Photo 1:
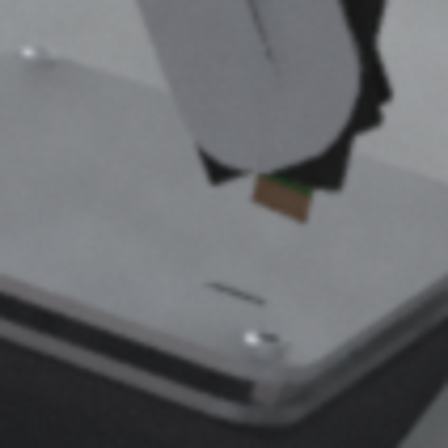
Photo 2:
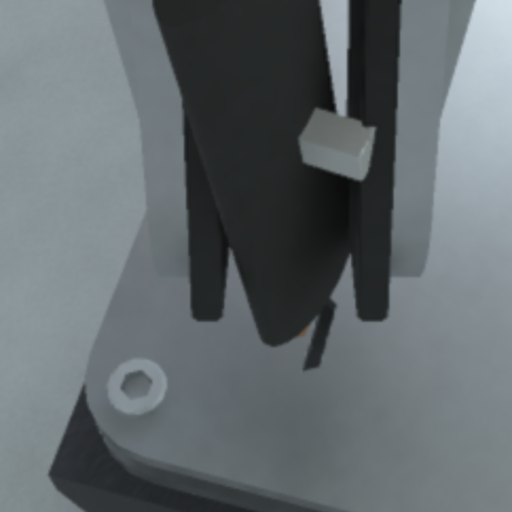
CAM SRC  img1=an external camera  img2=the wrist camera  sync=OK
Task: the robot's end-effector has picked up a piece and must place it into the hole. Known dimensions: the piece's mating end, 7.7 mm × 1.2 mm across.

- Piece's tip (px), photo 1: (281, 212)
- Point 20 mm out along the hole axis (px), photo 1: (281, 129)
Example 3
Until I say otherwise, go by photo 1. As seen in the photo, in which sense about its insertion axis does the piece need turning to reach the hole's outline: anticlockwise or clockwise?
anticlockwise
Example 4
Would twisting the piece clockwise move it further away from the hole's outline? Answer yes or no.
Yes
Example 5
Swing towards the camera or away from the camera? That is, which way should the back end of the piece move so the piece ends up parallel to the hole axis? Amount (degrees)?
6° away
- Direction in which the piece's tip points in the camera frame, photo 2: [0.13, 0.56, 0.82]
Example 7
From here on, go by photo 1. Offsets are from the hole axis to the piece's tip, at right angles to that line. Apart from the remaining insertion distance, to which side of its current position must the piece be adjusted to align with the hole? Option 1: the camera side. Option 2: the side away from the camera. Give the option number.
2
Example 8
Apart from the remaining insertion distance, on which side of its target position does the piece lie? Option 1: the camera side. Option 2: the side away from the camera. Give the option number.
1
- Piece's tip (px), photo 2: (313, 303)
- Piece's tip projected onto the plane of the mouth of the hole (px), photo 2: (313, 358)
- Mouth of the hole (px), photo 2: (320, 332)
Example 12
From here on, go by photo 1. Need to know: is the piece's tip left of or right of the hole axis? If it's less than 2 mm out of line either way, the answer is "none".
Right
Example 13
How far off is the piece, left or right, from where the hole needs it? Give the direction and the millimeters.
2.4 mm right
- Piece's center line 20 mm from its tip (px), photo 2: (281, 162)
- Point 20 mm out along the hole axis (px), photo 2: (321, 220)
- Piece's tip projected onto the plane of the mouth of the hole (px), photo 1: (257, 300)
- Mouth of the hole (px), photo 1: (237, 293)
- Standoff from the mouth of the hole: 10.9 mm
